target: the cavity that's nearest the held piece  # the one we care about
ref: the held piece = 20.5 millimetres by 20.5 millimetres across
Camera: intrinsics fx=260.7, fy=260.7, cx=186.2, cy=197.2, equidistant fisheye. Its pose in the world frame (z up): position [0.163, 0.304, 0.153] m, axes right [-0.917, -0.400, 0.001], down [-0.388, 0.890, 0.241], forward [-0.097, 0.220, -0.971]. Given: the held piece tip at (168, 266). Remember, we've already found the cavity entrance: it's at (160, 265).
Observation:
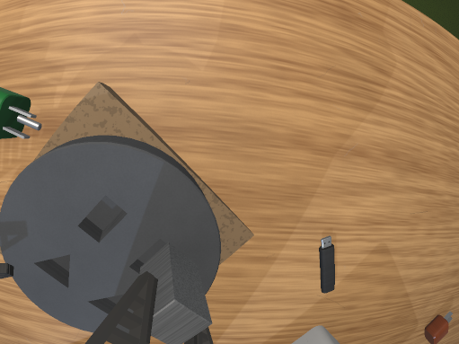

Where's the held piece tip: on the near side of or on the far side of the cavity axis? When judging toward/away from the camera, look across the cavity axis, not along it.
Near side
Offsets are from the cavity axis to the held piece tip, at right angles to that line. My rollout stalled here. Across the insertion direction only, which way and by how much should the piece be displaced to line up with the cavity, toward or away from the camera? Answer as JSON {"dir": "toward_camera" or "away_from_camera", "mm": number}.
{"dir": "away_from_camera", "mm": 4}
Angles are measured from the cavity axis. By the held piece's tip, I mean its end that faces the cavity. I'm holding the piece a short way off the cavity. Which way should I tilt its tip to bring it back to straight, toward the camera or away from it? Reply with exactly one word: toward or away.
toward
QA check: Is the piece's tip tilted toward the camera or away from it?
The tip is tilted 2° away from the camera.
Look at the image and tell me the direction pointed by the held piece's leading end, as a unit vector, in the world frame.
[0.14, -0.06, -0.99]
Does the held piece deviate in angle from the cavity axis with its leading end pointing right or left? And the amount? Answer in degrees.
1 degree right
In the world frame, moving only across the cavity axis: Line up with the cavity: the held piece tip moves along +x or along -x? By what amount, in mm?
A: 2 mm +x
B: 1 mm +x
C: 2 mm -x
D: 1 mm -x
A
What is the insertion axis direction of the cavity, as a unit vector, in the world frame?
[0.18, -0.07, -0.98]
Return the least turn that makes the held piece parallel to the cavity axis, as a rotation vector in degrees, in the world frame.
[-1, -2, 0]
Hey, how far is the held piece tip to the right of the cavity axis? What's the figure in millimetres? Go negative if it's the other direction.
4
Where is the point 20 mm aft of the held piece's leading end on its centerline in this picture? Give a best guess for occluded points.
(171, 291)
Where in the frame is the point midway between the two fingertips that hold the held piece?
(172, 293)
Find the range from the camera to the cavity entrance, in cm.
14.0 cm
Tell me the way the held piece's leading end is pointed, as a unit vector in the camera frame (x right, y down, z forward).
[-0.11, -0.35, 0.93]
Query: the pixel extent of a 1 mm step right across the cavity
1.9
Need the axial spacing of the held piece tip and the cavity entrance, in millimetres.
6
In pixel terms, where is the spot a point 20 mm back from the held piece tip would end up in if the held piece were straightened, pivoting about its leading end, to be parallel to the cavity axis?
(172, 292)
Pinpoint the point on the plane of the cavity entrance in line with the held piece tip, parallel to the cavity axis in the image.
(168, 259)
